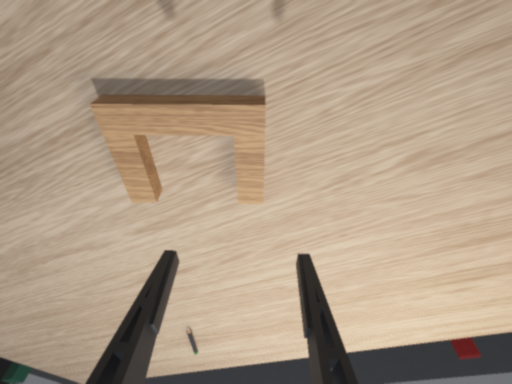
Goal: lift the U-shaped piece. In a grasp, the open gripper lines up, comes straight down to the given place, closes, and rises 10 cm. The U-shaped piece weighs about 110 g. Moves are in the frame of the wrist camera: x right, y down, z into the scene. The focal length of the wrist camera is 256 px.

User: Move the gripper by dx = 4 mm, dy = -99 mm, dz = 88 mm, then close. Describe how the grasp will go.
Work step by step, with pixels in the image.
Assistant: Open fingertips: [213, 116] and [284, 117]
Their height above the table: 10 mm
Way in: a finger hits the U-shaped piece at [210, 126].
Answer: A finger hits the U-shaped piece on the way in.

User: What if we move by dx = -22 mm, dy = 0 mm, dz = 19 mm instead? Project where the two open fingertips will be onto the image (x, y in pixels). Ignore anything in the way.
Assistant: [151, 247] and [254, 250]

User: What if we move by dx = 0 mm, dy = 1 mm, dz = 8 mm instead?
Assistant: [182, 254] and [294, 257]
